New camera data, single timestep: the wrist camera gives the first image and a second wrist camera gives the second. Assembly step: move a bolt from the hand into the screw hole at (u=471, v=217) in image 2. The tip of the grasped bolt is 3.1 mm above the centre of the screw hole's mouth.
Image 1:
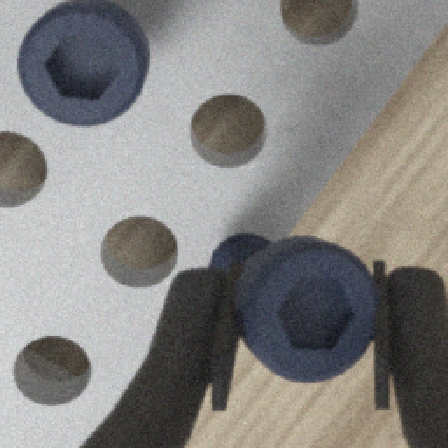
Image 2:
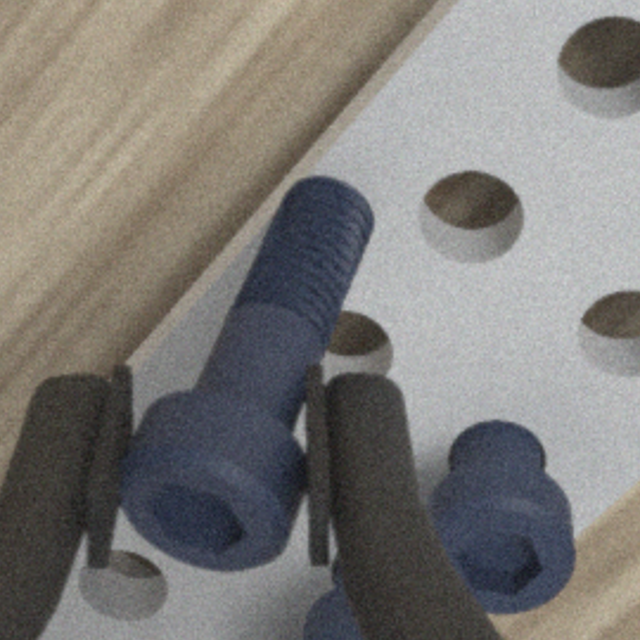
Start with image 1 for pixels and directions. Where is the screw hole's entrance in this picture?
[139, 252]

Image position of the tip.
[242, 266]

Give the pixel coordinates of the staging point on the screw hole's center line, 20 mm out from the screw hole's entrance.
[127, 310]

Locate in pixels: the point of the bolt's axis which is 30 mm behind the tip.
[294, 299]

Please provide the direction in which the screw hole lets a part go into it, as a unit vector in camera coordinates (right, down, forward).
[-0.15, -0.20, 0.97]

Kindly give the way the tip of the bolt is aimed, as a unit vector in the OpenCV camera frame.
[-0.34, 0.04, 0.94]

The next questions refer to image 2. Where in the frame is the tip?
[329, 210]

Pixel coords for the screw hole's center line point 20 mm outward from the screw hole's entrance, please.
[471, 320]

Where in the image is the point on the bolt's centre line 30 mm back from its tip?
[233, 431]

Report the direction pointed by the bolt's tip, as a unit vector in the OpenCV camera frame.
[0.27, -0.58, 0.76]

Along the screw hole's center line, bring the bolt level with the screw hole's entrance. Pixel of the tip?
[332, 196]

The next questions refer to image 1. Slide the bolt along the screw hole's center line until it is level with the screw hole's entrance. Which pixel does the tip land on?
[242, 258]

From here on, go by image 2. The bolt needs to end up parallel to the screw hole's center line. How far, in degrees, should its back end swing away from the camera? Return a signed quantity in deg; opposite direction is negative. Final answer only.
-14

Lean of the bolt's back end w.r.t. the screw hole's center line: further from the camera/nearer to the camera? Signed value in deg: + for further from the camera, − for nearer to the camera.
14

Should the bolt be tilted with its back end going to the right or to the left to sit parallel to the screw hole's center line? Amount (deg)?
right, 10°

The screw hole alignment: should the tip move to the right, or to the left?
right

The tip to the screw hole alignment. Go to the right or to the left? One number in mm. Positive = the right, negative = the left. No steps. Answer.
15

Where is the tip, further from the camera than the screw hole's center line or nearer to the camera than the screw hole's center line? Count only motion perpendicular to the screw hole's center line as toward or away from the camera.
nearer

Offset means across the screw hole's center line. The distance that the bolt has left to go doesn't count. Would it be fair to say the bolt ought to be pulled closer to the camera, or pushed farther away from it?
pushed
